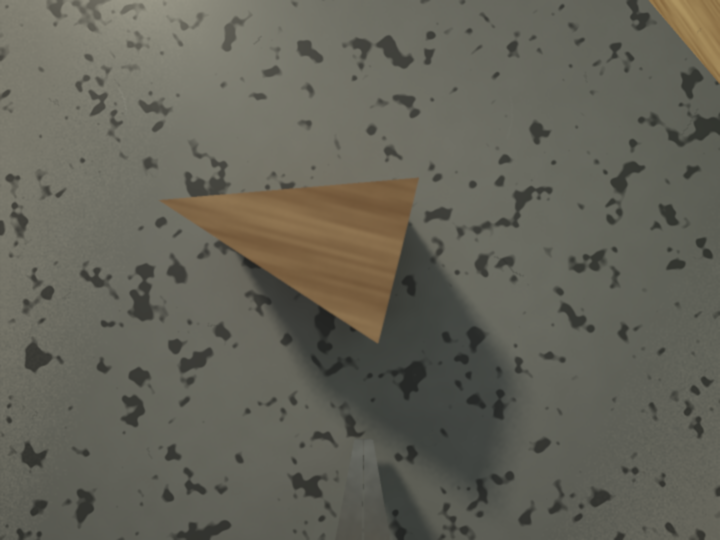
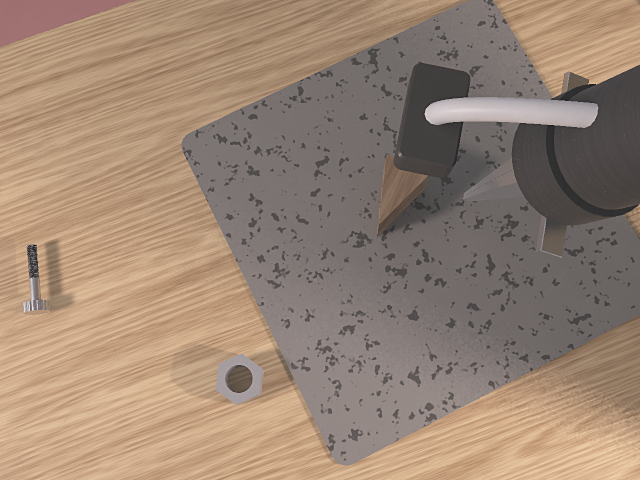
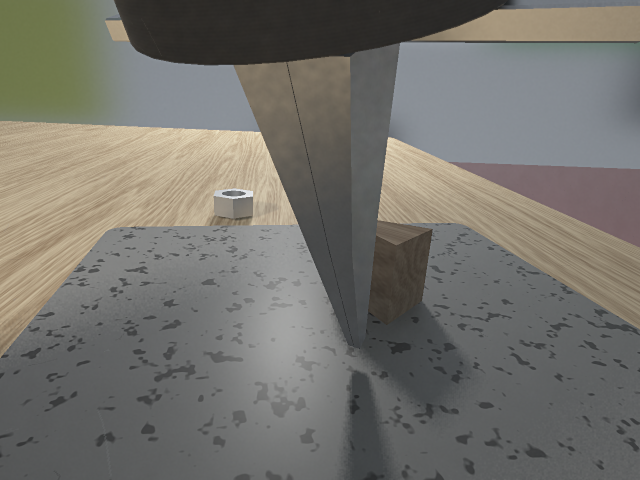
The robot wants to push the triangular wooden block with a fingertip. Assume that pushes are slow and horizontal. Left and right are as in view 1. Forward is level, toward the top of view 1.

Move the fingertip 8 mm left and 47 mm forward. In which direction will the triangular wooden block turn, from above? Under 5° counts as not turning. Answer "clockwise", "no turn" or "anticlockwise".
anticlockwise
